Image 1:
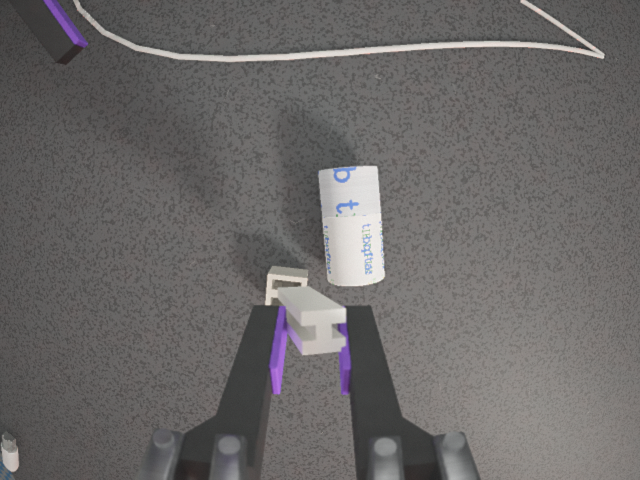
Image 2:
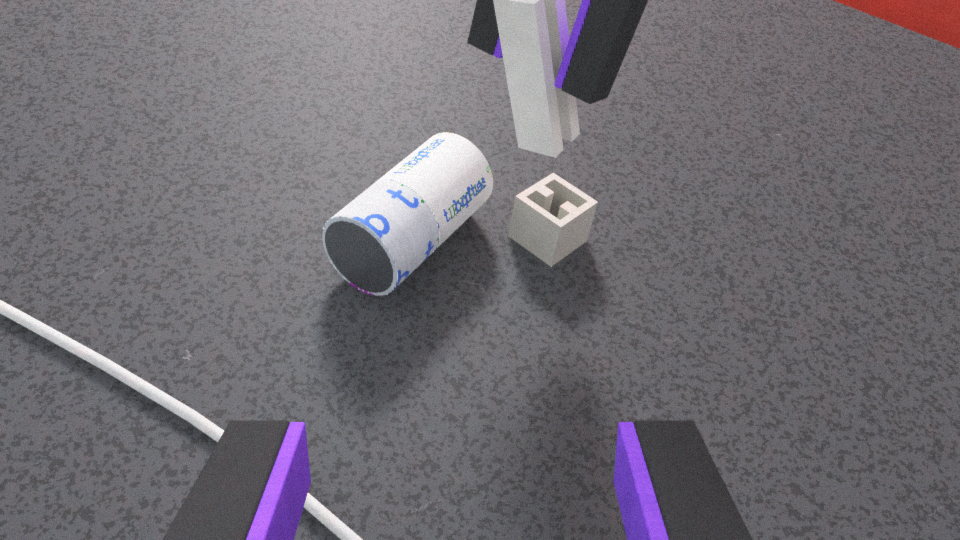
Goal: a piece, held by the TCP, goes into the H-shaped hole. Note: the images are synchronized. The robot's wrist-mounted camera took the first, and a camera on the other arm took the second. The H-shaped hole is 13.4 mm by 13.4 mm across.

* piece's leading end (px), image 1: [293, 302]
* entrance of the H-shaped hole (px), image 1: [285, 294]
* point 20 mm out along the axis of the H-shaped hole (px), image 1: [281, 309]
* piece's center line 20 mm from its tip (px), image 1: [304, 313]
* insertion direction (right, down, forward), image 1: [0.00, -0.15, 0.99]
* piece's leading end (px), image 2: [549, 140]
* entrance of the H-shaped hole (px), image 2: [556, 199]
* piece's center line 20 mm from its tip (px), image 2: [540, 77]
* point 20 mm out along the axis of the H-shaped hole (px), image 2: [569, 145]
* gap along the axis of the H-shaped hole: 20 mm
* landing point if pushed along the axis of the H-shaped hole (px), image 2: [537, 196]
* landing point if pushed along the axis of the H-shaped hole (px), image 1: [296, 288]
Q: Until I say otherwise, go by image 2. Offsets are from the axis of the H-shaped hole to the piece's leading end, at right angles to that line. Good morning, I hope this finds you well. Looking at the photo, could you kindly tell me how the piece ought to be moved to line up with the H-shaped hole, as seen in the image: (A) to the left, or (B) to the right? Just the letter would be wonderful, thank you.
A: B
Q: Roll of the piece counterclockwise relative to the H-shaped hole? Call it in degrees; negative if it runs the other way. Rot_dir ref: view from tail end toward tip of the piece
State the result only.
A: +6
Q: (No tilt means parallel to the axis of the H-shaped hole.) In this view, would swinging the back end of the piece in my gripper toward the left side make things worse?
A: Yes
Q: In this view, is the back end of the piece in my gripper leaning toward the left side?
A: Yes
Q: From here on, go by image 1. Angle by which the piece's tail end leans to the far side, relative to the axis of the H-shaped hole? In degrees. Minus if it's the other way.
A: -11
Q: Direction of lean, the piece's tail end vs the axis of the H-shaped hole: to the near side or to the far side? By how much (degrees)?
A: near side, 11°
